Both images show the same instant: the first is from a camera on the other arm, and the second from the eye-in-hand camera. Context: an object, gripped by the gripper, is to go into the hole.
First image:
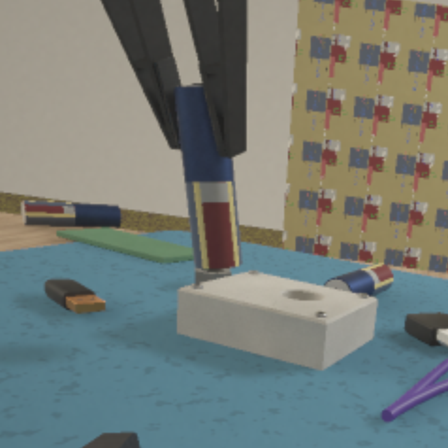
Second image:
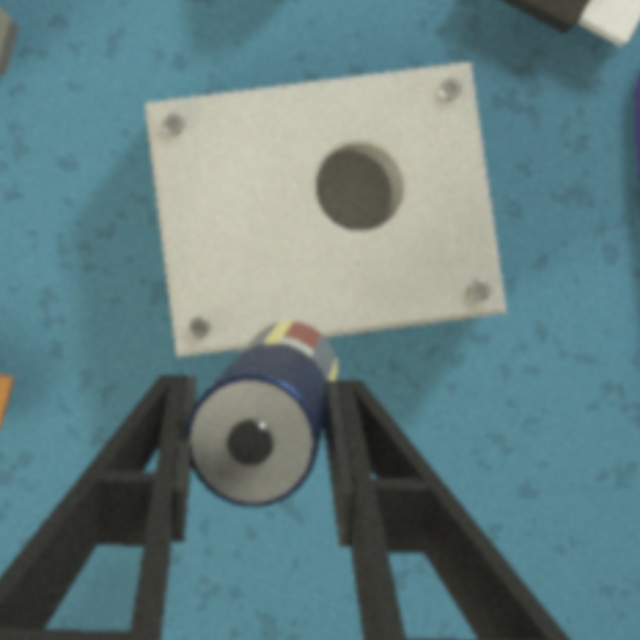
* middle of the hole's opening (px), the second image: [360, 187]

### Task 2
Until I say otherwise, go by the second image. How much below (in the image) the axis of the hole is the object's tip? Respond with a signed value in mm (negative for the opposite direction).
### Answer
36.4
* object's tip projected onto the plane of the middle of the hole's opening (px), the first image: [217, 299]
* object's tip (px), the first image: [219, 265]
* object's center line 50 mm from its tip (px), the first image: [204, 132]
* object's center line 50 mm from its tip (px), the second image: [262, 419]
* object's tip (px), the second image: [290, 366]

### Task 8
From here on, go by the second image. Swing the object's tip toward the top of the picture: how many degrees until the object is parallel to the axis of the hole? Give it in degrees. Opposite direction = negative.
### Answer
-3

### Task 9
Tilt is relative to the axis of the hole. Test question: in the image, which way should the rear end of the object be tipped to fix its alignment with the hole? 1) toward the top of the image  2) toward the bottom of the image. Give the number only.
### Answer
1
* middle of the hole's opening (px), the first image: [302, 294]

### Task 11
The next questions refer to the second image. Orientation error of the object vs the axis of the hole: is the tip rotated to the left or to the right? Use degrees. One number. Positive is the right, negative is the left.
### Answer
8

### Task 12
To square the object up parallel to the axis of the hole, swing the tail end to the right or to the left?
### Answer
right
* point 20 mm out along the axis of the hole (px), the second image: [372, 180]
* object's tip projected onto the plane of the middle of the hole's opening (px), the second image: [286, 360]
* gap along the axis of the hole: 13.8 mm
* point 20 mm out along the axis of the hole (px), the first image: [306, 250]
